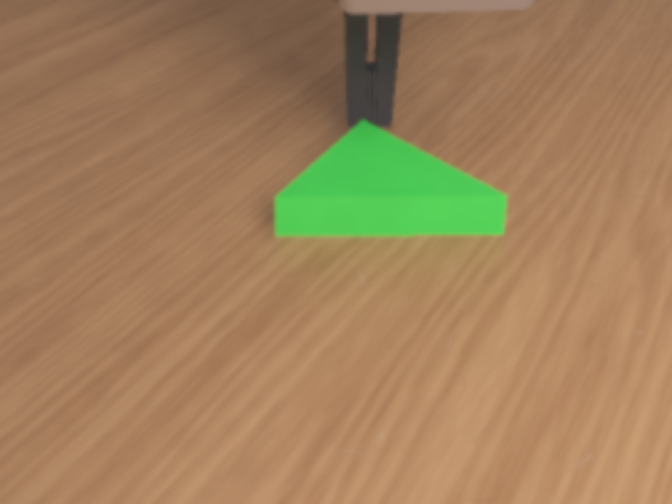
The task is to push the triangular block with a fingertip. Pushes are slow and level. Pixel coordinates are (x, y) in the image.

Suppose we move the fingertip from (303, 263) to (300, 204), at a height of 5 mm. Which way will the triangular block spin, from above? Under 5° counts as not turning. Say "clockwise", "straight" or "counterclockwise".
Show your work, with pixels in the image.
In the image, it goes mostly up.
The center of mass is at (380, 187). Projected to the push's height, it's at (380, 192).
The push's line passes left of the center of mass.
Pushing up, left of the center of mass, turns it clockwise.
Answer: clockwise
